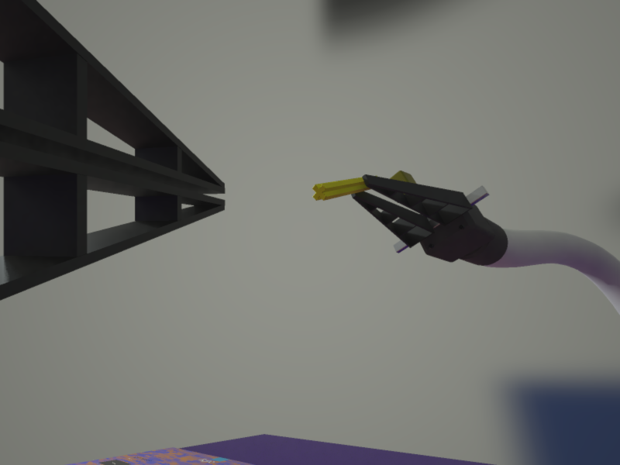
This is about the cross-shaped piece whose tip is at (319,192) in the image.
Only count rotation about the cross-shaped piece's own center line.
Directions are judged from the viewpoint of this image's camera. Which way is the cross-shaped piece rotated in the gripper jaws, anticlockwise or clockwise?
anticlockwise
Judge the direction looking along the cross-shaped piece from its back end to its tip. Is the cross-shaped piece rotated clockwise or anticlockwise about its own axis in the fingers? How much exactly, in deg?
clockwise, 7.9°
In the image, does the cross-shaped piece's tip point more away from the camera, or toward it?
toward
